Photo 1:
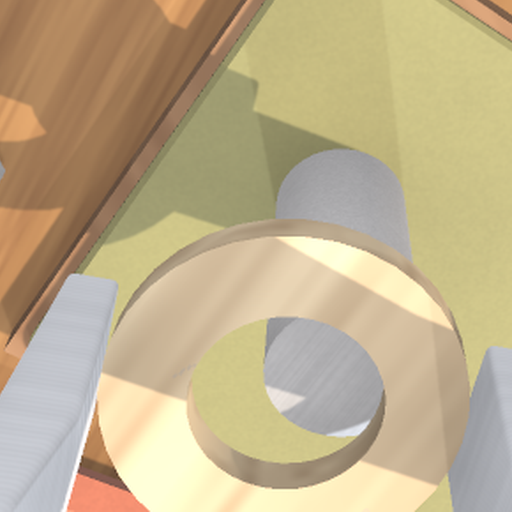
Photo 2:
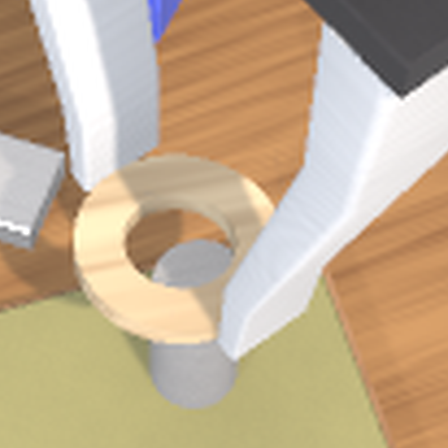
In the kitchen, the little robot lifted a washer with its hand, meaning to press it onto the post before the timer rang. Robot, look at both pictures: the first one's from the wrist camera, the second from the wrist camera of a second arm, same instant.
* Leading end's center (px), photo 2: [177, 255]
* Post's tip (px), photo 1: [345, 372]
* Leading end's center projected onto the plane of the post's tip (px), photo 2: [177, 261]
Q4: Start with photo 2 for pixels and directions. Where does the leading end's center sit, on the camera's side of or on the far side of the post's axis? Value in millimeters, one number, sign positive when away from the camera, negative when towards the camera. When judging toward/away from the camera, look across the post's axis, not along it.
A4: +4.2
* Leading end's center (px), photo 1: [288, 381]
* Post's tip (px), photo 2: [200, 282]
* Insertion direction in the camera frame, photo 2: [0.02, 0.33, 0.94]
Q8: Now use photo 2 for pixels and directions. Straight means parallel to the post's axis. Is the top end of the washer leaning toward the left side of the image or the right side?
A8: Right side
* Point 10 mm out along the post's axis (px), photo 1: [346, 433]
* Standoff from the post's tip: 2.3 mm
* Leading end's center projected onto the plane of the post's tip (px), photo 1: [289, 368]
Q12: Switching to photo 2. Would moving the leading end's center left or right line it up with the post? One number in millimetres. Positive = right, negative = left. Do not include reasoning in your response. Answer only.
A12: +4.6
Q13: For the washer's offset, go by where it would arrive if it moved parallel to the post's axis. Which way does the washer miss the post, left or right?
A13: left
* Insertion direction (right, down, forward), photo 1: [-0.10, -0.40, 0.91]
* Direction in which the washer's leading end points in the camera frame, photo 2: [-0.04, 0.42, 0.91]
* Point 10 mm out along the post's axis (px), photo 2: [202, 256]
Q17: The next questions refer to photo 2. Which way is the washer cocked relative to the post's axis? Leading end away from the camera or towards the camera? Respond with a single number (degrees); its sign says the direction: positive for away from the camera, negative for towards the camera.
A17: -6
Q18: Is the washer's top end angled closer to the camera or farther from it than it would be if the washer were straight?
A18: It's angled farther from the camera.
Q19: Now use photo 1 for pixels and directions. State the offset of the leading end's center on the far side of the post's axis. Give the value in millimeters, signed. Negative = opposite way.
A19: -0.7
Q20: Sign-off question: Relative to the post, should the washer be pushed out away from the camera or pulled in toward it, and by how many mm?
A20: Out away from the camera, 0.7 mm
